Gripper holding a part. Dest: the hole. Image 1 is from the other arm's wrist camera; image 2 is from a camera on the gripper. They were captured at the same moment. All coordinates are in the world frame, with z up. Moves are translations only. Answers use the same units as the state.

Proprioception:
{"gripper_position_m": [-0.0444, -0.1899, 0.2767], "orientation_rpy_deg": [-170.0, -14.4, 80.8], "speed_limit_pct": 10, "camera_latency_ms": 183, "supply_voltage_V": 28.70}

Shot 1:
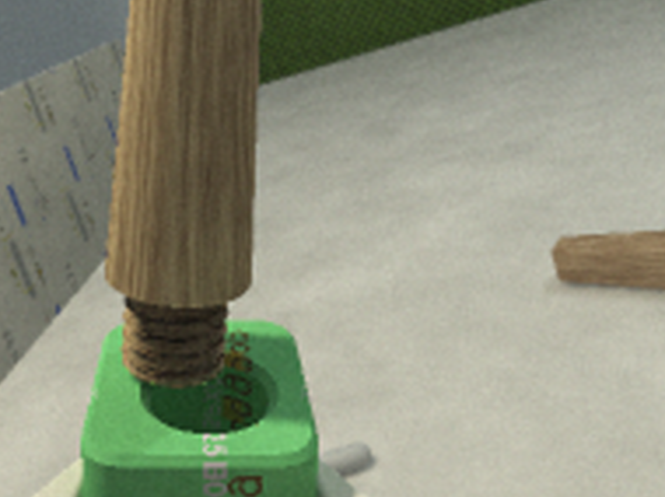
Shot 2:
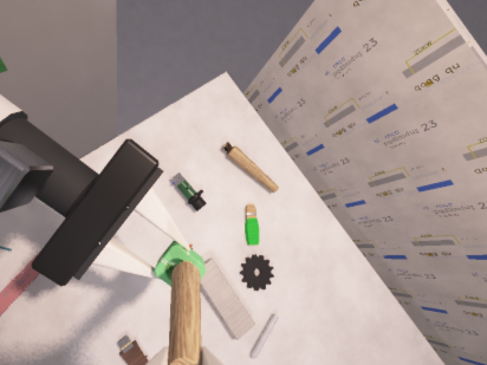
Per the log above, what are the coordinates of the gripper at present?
[-0.0444, -0.1899, 0.2767]
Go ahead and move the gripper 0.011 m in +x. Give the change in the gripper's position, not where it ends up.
[0.0110, 0.0000, 0.0000]
